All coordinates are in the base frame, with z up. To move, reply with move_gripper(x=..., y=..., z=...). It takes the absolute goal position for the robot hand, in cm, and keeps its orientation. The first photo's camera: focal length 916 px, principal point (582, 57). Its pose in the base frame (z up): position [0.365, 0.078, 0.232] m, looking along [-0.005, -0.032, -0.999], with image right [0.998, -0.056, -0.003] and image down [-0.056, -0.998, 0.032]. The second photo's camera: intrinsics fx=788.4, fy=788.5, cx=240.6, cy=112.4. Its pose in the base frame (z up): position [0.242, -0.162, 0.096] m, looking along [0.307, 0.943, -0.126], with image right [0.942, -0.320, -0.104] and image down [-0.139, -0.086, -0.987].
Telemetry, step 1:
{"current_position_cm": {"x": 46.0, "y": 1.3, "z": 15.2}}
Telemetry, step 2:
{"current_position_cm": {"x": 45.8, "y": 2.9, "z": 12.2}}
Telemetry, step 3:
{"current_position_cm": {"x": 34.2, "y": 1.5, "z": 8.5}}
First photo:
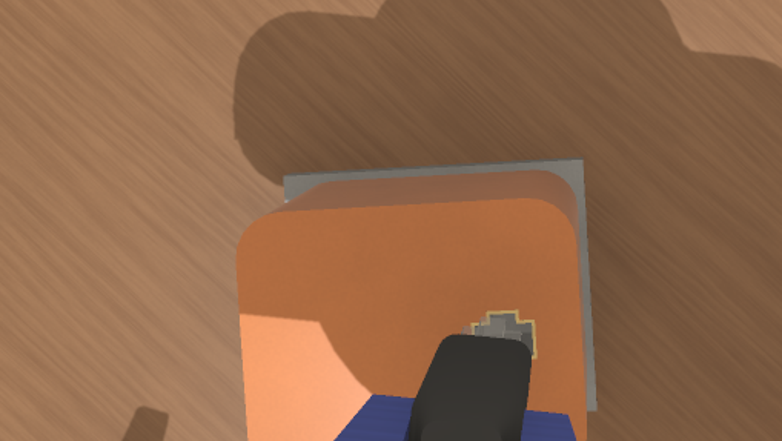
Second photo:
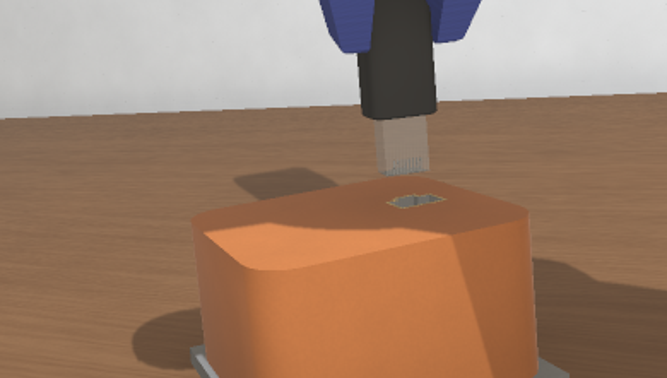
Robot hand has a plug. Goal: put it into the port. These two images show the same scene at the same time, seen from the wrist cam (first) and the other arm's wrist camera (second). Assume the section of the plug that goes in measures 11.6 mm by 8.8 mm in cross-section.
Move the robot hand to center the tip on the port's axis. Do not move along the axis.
move_gripper(x=34.4, y=1.3, z=8.5)
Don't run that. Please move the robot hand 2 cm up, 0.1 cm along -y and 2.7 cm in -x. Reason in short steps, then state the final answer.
Now at {"x": 34.2, "y": 1.5, "z": 8.5}
Move by {"x": -2.7, "y": -0.1, "z": 2.0}
x: 34.2 - 2.7 = 31.5
y: 1.5 - 0.1 = 1.4
z: 8.5 + 2.0 = 10.5
So: move_gripper(x=31.5, y=1.4, z=10.5)
